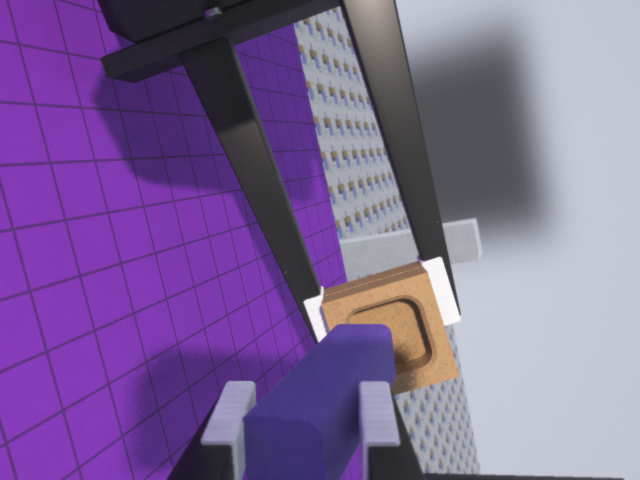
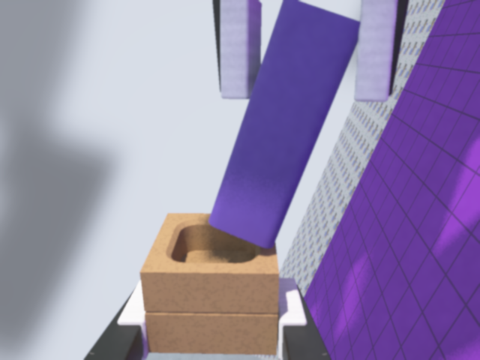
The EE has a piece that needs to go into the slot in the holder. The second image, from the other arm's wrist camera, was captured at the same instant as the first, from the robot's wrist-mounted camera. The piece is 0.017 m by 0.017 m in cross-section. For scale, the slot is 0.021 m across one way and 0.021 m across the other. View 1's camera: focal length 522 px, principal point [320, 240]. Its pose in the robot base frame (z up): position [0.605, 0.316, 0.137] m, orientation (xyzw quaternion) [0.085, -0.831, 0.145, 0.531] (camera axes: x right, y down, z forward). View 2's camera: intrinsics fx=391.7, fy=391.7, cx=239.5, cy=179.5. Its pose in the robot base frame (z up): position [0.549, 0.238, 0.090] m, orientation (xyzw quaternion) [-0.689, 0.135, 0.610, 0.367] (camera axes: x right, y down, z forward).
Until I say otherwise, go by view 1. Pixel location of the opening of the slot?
[390, 340]

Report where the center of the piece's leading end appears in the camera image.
[364, 353]

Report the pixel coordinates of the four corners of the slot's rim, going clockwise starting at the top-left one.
[344, 316], [415, 295], [436, 364], [365, 384]

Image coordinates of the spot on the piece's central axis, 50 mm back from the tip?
[288, 454]

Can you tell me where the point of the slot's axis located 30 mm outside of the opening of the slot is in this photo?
[399, 378]

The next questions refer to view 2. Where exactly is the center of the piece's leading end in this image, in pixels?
[245, 223]

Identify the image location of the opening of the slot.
[215, 238]

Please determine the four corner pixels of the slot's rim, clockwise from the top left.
[182, 220], [255, 221], [255, 260], [167, 259]

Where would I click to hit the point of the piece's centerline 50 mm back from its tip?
[320, 25]

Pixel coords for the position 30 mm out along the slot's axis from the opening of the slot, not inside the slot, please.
[211, 125]

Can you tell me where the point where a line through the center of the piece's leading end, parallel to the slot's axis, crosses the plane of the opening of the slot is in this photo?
[245, 238]

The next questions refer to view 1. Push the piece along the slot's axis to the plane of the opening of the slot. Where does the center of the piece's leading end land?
[363, 348]

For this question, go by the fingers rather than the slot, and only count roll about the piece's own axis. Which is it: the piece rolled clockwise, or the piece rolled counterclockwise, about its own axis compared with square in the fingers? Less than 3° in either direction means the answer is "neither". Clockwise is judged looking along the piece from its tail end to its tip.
Counterclockwise

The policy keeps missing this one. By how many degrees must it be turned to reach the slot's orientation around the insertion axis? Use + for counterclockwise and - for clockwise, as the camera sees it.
11°

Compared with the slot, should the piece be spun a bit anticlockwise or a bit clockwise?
anticlockwise

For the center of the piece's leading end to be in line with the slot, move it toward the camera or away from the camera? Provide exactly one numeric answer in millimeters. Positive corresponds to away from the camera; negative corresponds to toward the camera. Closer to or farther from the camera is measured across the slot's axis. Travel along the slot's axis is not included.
-1

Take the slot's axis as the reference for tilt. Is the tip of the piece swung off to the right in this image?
Yes.

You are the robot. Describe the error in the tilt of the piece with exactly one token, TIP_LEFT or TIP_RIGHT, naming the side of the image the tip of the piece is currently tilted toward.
TIP_RIGHT

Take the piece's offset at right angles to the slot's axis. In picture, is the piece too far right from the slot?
No

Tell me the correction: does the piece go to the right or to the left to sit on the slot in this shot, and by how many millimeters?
To the right, 8 millimeters

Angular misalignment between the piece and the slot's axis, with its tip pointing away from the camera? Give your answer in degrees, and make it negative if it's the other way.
-3

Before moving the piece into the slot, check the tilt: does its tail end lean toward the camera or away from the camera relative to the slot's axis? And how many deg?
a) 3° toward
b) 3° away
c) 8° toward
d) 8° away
b
